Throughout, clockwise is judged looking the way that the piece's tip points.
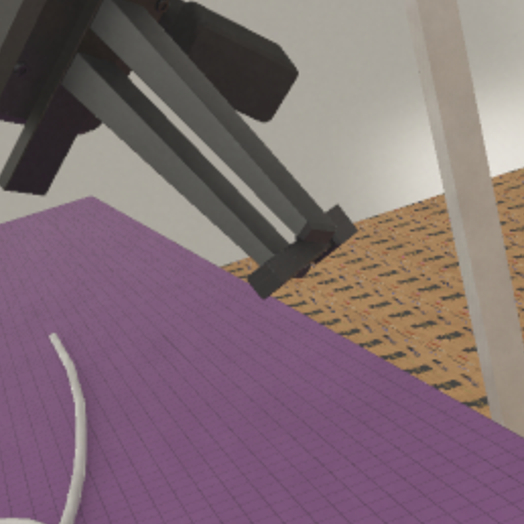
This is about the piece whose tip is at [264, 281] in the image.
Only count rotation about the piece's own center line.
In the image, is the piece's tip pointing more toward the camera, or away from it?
Toward
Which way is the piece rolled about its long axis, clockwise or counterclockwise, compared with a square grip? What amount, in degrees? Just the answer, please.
16 degrees counterclockwise
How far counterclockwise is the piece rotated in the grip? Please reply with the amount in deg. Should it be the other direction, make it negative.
16
